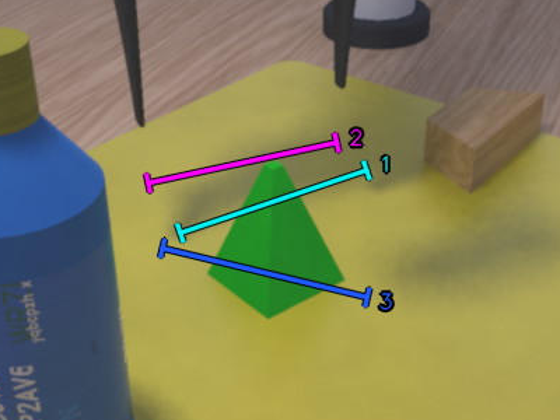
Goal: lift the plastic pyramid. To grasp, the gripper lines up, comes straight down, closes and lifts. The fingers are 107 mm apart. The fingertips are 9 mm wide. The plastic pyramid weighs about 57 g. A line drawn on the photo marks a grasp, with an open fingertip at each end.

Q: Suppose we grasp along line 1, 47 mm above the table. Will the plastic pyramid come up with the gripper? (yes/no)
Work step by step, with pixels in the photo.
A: Open fingertips: (180, 232) and (366, 170)
Way in: clear.
The fingers overlap it by 18 mm from their tips.
Width at the pads: 19 mm
Once gripped, the pads press on it about 20° from head-on.
Weight: about 57 g
Center of mass: (275, 246), 3 mm horizontally from the middle of where it's gripped
The pads can hold that.
Answer: yes
